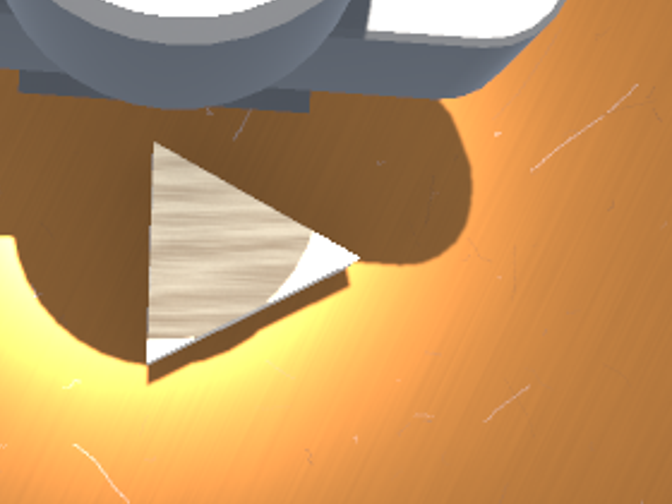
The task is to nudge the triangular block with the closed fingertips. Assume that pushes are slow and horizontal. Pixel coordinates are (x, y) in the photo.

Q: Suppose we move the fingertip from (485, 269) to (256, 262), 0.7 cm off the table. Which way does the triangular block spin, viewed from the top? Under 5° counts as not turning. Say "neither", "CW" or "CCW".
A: neither
